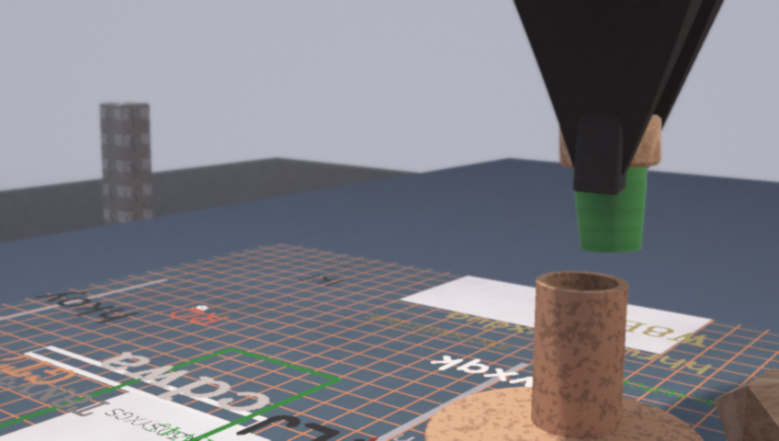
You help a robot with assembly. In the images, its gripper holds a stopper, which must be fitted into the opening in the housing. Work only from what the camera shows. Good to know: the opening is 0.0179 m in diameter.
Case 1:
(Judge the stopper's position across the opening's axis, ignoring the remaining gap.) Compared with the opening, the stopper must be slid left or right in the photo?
Left
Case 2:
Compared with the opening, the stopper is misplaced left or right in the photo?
Right
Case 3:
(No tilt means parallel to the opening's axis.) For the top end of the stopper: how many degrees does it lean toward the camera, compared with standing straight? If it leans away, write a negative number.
-3°
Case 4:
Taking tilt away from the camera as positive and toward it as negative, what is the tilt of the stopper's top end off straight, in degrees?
+3°
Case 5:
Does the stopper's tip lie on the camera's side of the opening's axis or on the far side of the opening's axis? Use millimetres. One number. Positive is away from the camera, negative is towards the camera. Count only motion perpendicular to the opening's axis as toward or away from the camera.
+2.6
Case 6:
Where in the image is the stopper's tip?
(610, 248)
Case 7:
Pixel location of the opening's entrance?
(581, 281)
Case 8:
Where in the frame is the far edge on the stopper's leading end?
(610, 243)
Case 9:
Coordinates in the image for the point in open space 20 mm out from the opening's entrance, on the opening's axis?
(585, 201)
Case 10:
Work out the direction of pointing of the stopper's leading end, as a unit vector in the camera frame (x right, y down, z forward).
[0.03, 0.99, 0.10]
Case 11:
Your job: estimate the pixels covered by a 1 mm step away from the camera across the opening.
1.0
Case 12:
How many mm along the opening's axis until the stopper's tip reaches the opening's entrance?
8.2 mm
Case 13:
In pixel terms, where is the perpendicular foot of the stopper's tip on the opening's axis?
(583, 248)
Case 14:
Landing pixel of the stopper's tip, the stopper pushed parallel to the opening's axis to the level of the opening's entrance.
(608, 280)
